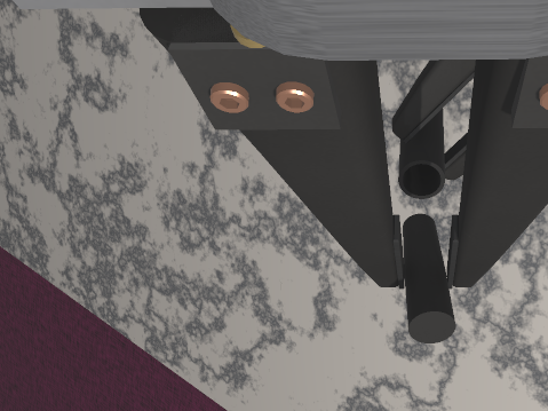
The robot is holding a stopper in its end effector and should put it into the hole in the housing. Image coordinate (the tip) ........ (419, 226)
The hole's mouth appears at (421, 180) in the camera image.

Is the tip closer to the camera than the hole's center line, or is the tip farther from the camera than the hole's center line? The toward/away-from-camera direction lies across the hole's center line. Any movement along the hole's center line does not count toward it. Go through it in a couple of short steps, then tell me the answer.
Tip at (419, 226), hole at (421, 180)
Gap along the axis ≈ 22.7 mm
Pushed straight in, it lands at (419, 184)
Its miss has a component of 4.2 px farther from the camera
Scale that way ≈ 2.36 px/mm
Offset = 4.2 / 2.36 = 1.8 mm
Final answer: Farther

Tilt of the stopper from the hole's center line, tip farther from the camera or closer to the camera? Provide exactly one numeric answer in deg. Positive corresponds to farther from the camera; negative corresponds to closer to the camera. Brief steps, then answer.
Tip at (419, 226)
30 mm back along its center line: (427, 291)
If it were straight, that would be at (418, 293)
The difference has a component of 2.3 px closer to the camera
At about 2.35 px/mm, that's 2.3 / 2.35 = 1.0 mm
Its tail end leans asin(1.0 / 30) = 2° that way, so its tip points farther from the camera
Final answer: 2

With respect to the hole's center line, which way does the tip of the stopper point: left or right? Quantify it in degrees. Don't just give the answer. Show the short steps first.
Tip at (419, 226)
30 mm back along its center line: (427, 291)
If it were straight, that would be at (418, 293)
The difference has a component of 9.1 px right
At about 3.4 px/mm, that's 9.1 / 3.4 = 2.7 mm
Its tail end leans asin(2.7 / 30) = 5° that way, so its tip points left
Final answer: 5° left

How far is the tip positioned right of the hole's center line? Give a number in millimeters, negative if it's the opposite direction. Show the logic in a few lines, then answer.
Tip at (419, 226), hole at (421, 180)
Gap along the axis ≈ 22.7 mm
Pushed straight in, it lands at (419, 184)
Its miss has a component of 2.0 px left
Scale that way ≈ 2.86 px/mm
Offset = 2.0 / 2.86 = 0.7 mm
Final answer: -0.7

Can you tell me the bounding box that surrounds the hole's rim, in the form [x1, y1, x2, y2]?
[402, 164, 440, 195]

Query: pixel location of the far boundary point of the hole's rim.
(421, 195)

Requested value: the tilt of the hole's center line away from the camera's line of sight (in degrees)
36

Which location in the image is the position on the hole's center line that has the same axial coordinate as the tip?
(421, 222)
